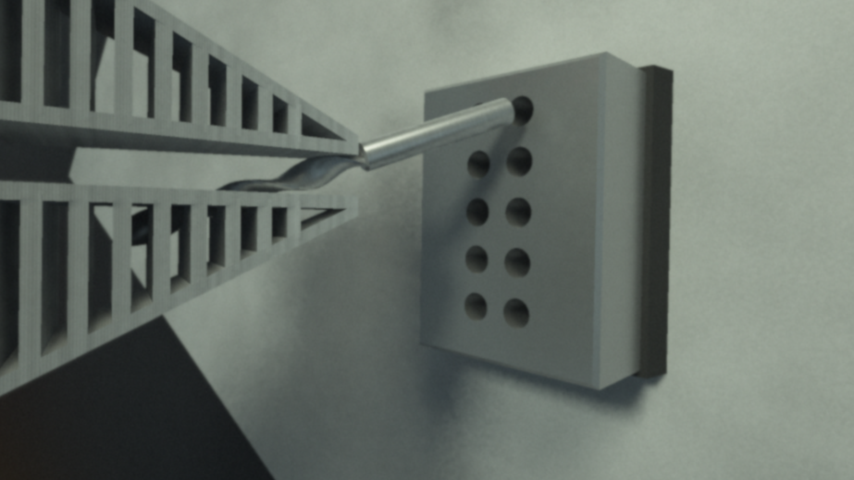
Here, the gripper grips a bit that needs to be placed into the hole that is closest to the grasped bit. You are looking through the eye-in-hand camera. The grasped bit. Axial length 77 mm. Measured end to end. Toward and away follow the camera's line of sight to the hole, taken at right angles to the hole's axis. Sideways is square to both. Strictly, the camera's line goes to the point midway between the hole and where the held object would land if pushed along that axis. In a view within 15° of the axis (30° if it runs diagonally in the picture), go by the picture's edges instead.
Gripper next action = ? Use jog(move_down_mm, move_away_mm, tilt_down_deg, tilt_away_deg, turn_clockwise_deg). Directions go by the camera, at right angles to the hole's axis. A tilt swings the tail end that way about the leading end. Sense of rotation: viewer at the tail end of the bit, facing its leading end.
jog(-0.6, 0.3, -27, -16, 0)
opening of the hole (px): [520, 111]
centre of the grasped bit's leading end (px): [508, 110]
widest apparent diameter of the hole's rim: 32 px
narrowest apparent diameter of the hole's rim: 25 px
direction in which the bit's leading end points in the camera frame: [0.88, -0.33, 0.33]
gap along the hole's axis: 4.8 mm
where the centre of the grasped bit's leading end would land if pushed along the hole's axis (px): [520, 114]
